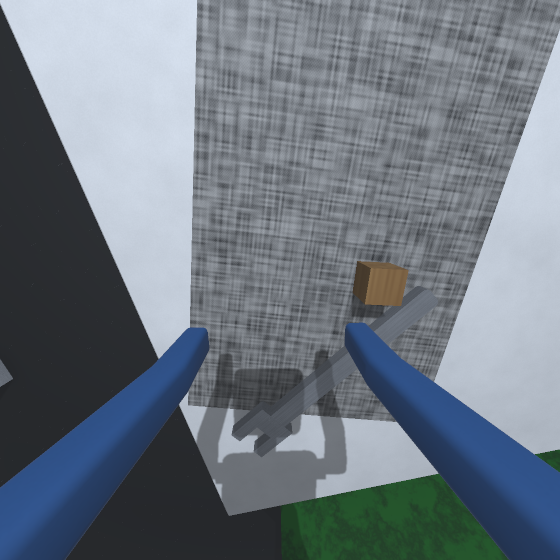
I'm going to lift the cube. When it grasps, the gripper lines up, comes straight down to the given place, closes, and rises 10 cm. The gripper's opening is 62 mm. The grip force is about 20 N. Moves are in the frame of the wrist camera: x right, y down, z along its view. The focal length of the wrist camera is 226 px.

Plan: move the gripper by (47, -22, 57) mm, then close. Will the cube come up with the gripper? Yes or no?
No

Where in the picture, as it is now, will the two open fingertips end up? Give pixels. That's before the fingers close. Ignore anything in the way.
(301, 286) and (388, 284)

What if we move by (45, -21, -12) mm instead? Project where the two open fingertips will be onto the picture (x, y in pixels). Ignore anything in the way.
(311, 294) and (463, 290)

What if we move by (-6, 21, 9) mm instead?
(201, 379) and (326, 374)
